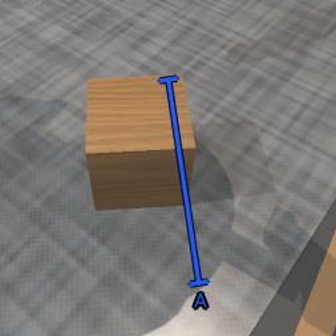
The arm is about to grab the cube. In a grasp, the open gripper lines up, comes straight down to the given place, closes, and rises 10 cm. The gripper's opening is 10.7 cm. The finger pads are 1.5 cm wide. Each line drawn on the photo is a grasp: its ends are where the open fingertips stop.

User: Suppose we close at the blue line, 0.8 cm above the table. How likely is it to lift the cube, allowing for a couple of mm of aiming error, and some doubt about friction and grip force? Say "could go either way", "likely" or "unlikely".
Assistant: likely
